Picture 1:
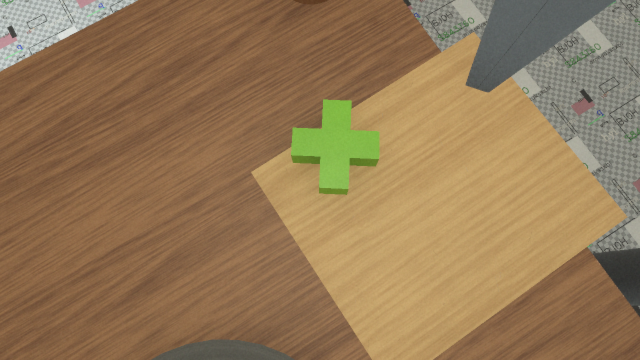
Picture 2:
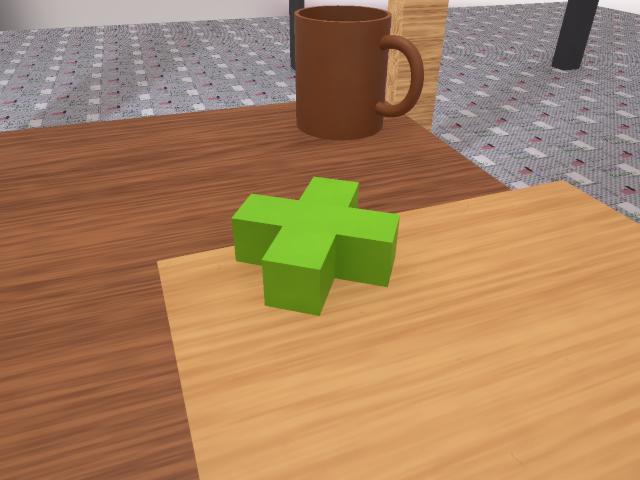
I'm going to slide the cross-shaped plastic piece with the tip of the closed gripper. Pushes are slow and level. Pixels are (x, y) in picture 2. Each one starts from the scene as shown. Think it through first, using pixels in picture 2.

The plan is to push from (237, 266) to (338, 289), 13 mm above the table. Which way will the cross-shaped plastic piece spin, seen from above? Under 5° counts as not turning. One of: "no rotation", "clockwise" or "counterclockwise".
Center of mass: (316, 238)
Looking along the push, its line passes 36 mm right of the center of mass.
Pushing on the right turns it counterclockwise.
Answer: counterclockwise

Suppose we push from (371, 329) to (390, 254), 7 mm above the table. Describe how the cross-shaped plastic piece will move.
Center of mass: (316, 238)
Looking along the push, its line passes 39 mm right of the center of mass.
Pushing on the right turns it counterclockwise.
Answer: It slides, and turns counterclockwise by about 25° (seen from above).
